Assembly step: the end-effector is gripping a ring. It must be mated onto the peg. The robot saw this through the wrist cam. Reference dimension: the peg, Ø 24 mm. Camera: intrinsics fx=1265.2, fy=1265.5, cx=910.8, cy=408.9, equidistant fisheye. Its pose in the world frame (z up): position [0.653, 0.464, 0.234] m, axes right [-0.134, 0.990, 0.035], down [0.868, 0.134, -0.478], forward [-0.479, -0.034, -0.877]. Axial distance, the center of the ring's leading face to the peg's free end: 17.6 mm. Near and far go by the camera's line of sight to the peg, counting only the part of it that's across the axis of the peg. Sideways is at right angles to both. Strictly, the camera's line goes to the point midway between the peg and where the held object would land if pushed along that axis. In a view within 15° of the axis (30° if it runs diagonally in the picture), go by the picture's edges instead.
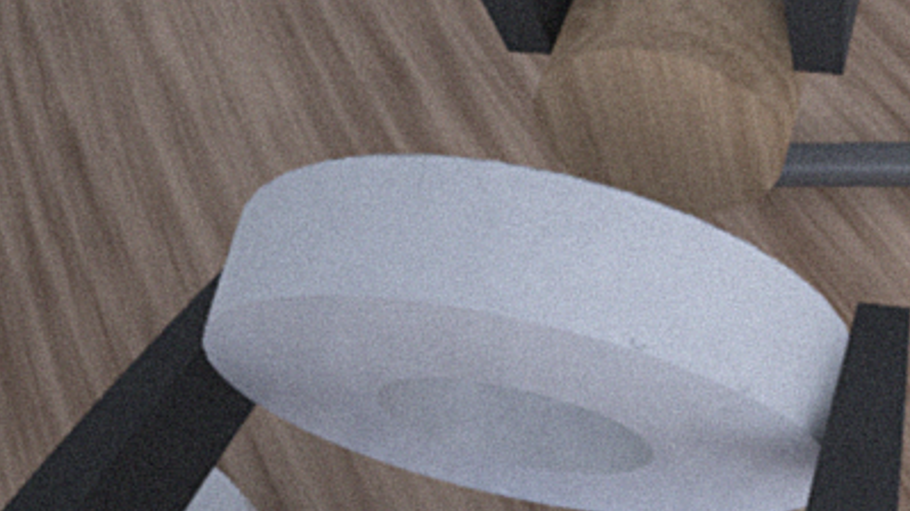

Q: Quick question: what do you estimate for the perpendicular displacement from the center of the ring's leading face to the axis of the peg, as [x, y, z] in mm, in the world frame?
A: [0.1, 7.0, 3.9]
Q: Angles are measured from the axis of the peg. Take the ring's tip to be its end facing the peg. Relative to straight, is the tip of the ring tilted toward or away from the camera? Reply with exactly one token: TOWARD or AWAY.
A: TOWARD
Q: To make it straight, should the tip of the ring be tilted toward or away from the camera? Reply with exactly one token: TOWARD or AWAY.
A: AWAY
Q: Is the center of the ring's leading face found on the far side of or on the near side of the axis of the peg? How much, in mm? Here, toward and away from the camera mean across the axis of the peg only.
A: Far side, 6.1 mm
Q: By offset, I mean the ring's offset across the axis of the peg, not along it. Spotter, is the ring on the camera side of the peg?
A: No
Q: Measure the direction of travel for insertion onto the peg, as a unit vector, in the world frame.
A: [-1.00, 0.00, 0.03]
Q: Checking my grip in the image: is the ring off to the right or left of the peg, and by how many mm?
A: Left, 5.3 mm
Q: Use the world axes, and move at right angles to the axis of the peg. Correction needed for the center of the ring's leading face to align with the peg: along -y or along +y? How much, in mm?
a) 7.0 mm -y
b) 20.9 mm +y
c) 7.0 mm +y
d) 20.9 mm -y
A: c
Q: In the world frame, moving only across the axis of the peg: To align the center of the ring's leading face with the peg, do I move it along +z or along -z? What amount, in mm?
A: +z, 3.9 mm
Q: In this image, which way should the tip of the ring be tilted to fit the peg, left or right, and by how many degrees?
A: Right, 3.7 degrees
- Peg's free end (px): (657, 137)
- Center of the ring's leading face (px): (541, 311)
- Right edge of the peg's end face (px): (778, 177)
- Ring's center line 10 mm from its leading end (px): (516, 417)
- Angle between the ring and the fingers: 30.6 degrees
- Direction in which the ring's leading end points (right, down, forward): [0.12, -0.94, 0.32]
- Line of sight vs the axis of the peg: 53.7 degrees
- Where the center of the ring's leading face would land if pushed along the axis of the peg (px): (592, 156)
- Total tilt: 8.1 degrees
